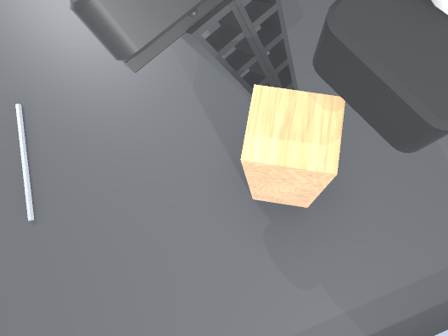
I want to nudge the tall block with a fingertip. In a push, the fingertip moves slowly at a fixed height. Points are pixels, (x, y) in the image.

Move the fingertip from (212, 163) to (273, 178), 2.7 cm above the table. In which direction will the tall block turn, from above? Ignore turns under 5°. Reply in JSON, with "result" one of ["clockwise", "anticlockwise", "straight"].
{"result": "anticlockwise"}
